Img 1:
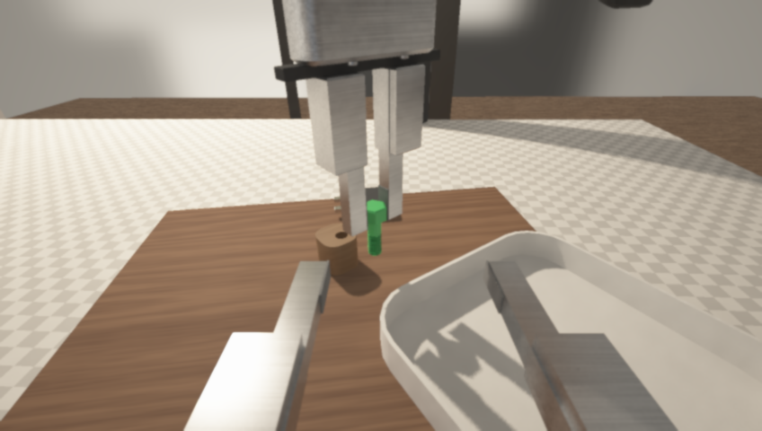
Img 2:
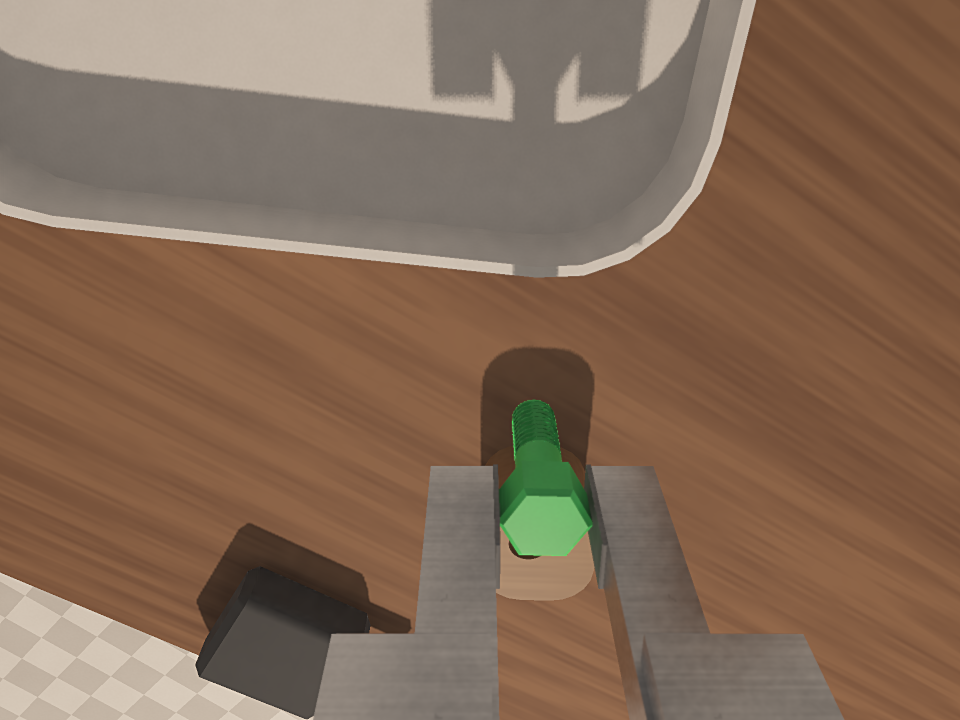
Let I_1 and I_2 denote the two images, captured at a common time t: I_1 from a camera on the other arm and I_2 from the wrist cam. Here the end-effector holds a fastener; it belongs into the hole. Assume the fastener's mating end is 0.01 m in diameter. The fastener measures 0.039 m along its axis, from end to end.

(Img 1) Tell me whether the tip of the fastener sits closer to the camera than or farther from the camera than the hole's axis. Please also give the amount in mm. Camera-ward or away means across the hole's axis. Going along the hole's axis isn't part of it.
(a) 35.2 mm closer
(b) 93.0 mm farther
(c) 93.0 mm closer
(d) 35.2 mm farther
a
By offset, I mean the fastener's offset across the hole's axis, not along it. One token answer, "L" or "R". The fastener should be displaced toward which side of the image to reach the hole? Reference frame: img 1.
L
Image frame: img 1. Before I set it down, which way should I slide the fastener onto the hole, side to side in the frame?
Left
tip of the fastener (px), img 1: (375, 252)
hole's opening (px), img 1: (341, 235)
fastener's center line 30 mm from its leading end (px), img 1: (373, 216)
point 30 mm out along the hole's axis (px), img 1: (338, 203)
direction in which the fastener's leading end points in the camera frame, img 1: [0.01, 0.85, 0.52]
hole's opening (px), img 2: (528, 543)
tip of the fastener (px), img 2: (533, 417)
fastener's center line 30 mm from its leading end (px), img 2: (542, 497)
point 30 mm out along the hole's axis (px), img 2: (536, 630)
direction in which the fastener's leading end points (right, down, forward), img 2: [0.00, -0.45, 0.89]
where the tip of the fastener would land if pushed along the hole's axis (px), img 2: (531, 401)
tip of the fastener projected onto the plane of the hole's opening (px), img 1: (375, 260)
